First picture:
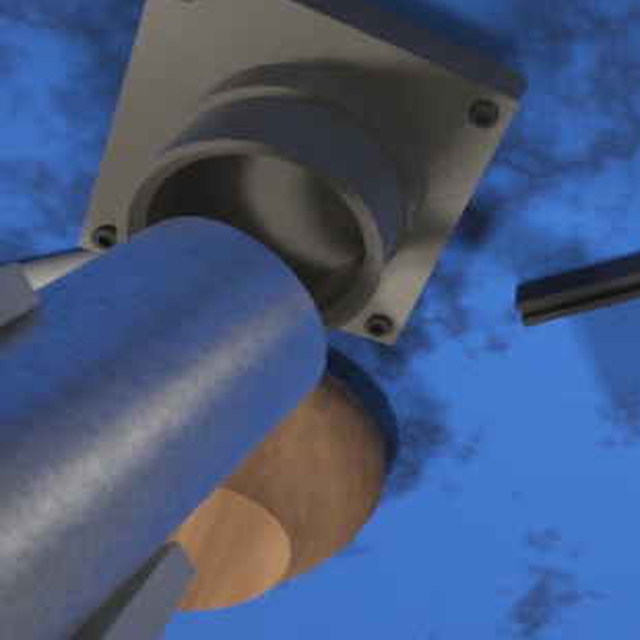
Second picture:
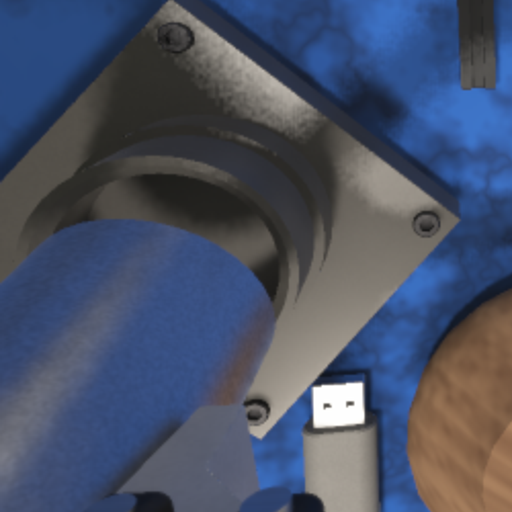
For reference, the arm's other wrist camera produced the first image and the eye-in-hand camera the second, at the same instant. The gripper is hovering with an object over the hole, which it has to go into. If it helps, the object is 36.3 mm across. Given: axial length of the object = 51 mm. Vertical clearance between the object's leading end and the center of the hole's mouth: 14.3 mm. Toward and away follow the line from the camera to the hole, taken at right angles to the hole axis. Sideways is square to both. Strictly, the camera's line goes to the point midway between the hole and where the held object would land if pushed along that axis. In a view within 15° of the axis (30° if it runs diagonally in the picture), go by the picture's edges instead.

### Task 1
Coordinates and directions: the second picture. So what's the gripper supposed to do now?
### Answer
Swing the object's tail end 10 deg right and 17 deg up in the image, pivoting on its leading end. Shift the object 3 mm left and 1 mm up in the image. Then slide it straight in.

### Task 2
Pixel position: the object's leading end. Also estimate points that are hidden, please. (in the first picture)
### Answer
[226, 316]

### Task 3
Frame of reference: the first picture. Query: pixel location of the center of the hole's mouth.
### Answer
[254, 249]

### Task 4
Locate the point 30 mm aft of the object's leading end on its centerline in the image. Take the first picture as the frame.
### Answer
[41, 458]

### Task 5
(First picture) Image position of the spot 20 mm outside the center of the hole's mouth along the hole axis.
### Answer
[203, 326]

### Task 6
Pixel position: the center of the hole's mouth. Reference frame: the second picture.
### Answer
[163, 275]

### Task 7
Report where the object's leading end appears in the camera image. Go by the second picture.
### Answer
[153, 310]

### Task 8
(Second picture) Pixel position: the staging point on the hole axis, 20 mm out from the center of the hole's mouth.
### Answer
[116, 325]

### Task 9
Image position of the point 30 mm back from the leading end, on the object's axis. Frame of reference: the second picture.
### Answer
[37, 476]

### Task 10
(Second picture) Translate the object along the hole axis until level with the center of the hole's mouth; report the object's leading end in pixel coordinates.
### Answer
[183, 276]

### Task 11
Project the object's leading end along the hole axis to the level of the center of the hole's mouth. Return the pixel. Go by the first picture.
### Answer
[259, 263]
